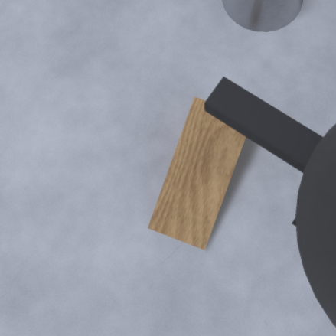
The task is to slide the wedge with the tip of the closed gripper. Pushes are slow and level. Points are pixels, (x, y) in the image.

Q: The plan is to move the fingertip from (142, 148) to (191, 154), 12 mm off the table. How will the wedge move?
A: It slides along with almost no turn.
